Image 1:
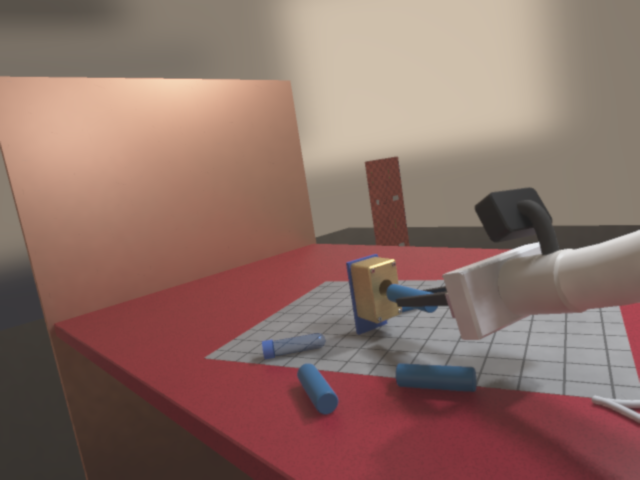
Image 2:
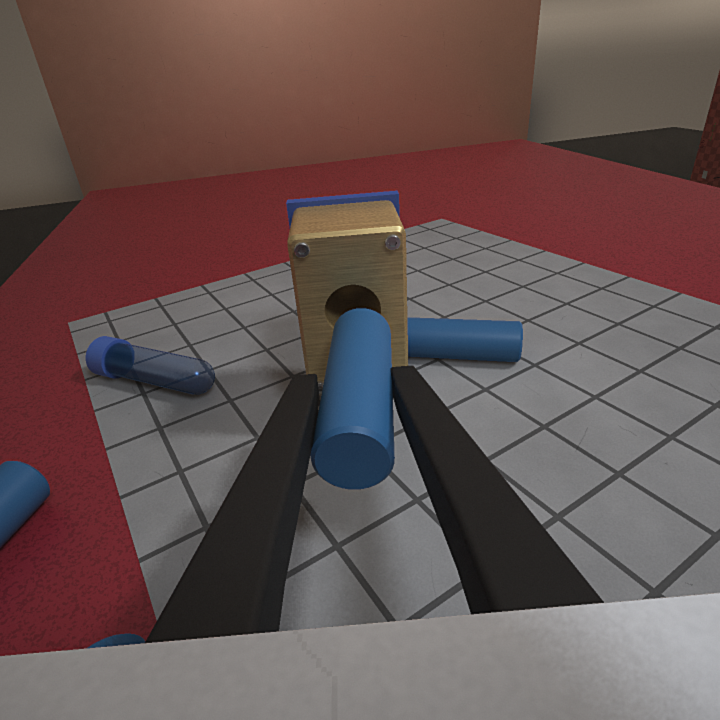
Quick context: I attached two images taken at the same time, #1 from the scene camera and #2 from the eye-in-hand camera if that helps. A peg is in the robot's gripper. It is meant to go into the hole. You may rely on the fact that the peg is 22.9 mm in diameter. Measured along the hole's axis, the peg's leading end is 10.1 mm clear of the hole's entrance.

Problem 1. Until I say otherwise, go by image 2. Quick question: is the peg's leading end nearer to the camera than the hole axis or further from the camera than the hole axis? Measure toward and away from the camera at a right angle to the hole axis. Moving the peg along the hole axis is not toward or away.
Further
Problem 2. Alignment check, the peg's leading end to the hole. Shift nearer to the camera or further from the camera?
Nearer
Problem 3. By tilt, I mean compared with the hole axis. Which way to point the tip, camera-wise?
Toward the camera.
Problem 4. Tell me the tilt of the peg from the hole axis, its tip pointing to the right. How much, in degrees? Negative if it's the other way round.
5.4
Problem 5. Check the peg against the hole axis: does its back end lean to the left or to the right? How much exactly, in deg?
Left, 5.4°
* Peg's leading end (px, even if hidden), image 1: [393, 292]
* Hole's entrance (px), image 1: [386, 288]
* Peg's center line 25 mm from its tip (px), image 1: [405, 296]
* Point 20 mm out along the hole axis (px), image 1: [396, 290]
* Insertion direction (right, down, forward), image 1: [-0.51, -0.05, 0.86]
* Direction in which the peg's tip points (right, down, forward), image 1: [-0.43, -0.05, 0.90]
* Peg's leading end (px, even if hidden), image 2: [361, 333]
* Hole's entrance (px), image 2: [352, 310]
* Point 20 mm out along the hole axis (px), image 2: [355, 334]
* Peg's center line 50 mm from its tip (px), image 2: [356, 407]
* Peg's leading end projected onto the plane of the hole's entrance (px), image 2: [360, 321]
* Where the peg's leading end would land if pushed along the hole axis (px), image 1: [388, 291]
